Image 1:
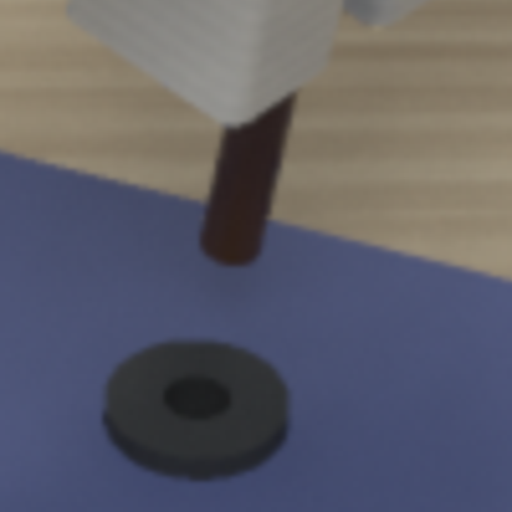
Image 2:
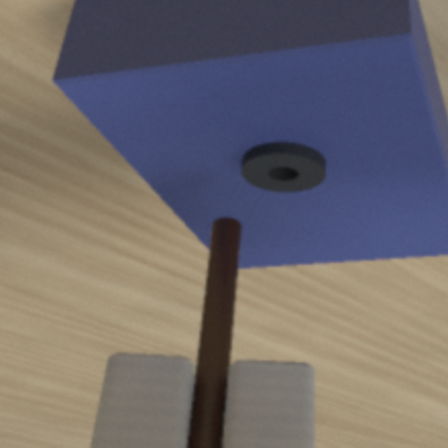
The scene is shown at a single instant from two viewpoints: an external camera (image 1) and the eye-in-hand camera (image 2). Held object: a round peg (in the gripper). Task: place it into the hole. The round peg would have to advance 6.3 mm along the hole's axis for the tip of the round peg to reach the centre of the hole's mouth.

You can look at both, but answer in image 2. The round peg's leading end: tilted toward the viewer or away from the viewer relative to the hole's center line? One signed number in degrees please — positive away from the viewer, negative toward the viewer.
9

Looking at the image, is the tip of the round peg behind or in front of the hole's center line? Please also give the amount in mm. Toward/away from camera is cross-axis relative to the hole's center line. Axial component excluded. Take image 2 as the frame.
3.6 mm behind

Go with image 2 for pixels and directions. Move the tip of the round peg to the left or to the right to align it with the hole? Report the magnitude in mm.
7.3 mm right

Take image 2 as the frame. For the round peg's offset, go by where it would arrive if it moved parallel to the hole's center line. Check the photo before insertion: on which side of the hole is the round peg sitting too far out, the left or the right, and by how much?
The left, 7.3 mm

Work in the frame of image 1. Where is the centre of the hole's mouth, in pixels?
(197, 397)

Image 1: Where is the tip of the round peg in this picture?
(230, 244)

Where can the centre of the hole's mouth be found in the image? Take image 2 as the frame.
(283, 173)

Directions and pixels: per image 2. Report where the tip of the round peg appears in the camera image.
(227, 225)

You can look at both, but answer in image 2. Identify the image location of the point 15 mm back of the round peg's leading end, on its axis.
(216, 335)

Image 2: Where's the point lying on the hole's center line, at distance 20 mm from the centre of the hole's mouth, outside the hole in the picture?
(276, 325)

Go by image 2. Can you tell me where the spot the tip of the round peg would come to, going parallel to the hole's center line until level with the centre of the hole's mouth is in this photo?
(231, 182)

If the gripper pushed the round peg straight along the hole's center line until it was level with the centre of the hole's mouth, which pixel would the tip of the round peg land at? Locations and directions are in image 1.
(226, 321)

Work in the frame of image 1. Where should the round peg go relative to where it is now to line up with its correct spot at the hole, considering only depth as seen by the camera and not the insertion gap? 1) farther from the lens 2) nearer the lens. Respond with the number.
2

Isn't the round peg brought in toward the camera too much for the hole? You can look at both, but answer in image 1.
No
